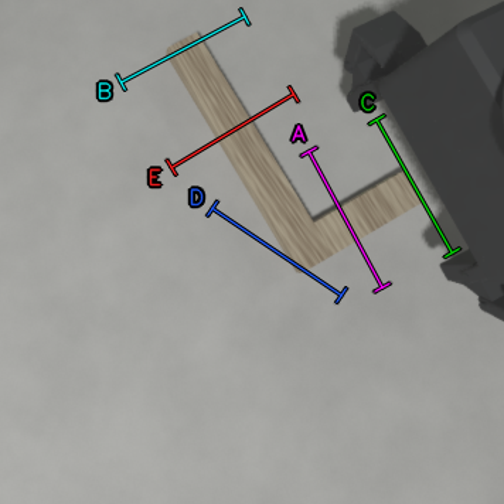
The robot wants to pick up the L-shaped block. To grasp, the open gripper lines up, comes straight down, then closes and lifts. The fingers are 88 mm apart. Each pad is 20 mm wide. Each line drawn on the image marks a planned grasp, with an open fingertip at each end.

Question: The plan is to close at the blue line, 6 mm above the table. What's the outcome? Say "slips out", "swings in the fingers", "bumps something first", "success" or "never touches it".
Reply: slips out
